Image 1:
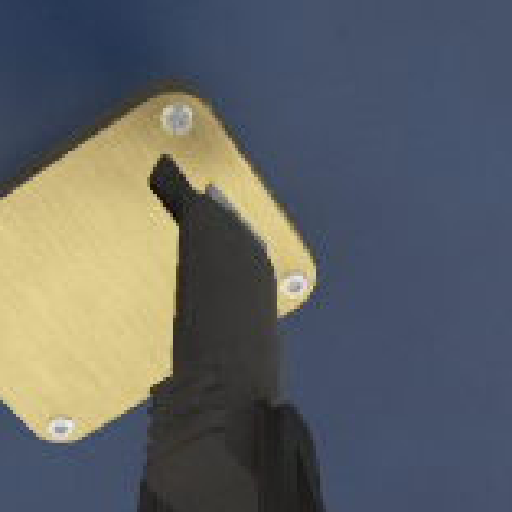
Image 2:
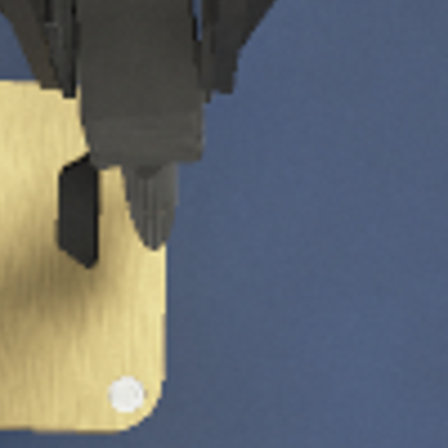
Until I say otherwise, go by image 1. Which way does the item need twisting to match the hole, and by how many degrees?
Clockwise, 6°

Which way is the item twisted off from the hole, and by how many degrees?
Counterclockwise, 6°

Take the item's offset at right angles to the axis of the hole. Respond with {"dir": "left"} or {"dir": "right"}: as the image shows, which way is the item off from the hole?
{"dir": "right"}

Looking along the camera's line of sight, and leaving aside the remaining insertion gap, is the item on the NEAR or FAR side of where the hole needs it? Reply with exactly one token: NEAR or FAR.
NEAR

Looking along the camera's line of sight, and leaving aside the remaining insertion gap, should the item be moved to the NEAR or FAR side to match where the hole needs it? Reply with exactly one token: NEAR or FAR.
FAR

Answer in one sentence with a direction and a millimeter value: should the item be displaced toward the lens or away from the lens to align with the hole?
It should be displaced 2.9 mm away from the lens.

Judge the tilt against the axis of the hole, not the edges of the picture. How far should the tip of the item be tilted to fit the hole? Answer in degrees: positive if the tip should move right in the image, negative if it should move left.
-11°

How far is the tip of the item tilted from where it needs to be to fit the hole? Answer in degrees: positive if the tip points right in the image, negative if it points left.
+11°

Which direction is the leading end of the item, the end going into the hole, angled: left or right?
right

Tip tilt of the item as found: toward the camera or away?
As found, the tip is tilted 4° toward the camera.
